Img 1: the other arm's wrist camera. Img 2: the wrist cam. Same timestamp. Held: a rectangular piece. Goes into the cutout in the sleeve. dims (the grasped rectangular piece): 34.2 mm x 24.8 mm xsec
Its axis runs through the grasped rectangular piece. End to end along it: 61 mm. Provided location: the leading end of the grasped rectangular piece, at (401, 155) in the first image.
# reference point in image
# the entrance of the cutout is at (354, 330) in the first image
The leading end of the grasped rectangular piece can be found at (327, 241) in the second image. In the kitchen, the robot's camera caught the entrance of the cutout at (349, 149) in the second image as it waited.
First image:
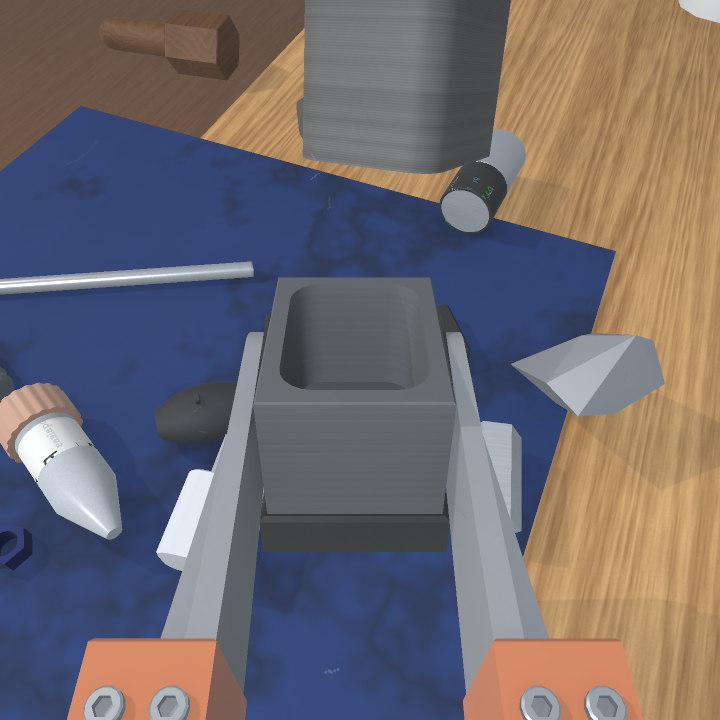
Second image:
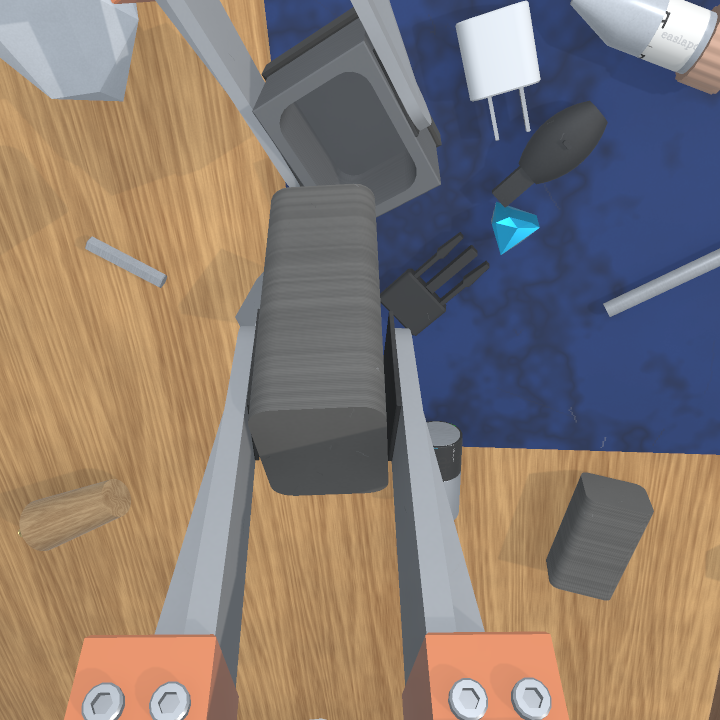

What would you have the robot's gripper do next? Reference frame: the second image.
Swing the rectangular piece's back end 4.7° left and 10.7° to the near side, pivoting on its tip. Twist it 27.8° counterclockwise, as seen from its back end. Move the rectangular piece 2.6 mm right and 10.2 mm to the near side. Then push it straight in.
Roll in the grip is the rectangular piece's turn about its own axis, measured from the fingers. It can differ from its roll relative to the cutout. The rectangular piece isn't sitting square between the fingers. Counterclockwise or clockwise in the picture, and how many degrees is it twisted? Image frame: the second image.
Counterclockwise, 5.8°
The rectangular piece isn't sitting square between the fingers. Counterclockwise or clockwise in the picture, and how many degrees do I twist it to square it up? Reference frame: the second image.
Clockwise, 5.8°
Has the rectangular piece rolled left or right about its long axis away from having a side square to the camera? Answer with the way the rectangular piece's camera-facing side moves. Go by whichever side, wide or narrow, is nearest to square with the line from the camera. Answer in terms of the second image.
Left
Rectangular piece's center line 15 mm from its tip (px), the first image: (409, 63)
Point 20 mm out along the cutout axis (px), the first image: (354, 241)
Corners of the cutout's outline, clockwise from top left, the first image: (292, 284), (417, 284), (433, 389), (275, 389)
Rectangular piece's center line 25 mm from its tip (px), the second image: (326, 315)
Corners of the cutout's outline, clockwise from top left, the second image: (270, 116), (358, 61), (424, 180), (342, 223)
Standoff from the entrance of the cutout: 33.6 mm
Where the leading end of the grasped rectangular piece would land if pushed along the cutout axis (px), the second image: (336, 181)
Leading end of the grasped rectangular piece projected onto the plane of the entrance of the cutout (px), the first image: (394, 314)
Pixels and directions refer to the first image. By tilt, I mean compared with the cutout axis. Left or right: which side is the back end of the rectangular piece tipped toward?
Right
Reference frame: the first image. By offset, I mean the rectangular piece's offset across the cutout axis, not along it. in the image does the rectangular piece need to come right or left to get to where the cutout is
left
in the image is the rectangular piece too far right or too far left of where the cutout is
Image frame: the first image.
too far right
